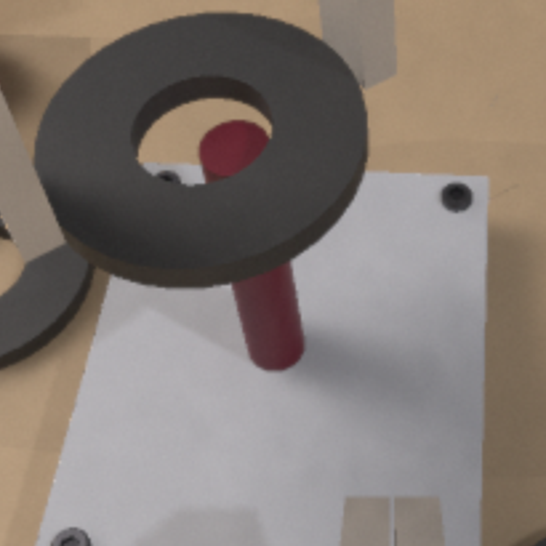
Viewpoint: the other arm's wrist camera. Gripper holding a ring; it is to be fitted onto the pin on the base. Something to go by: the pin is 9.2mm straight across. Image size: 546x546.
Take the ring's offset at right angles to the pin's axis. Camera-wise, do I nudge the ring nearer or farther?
farther
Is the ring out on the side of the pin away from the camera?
No
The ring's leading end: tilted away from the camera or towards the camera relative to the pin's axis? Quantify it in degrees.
towards, 0.1°
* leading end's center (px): [207, 150]
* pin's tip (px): [234, 147]
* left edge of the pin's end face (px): [198, 155]
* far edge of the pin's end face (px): [228, 120]
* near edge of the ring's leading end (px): [236, 284]
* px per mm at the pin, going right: 8.0
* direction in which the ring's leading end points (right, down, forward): [0.03, 0.68, 0.73]
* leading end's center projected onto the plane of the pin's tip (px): [209, 159]
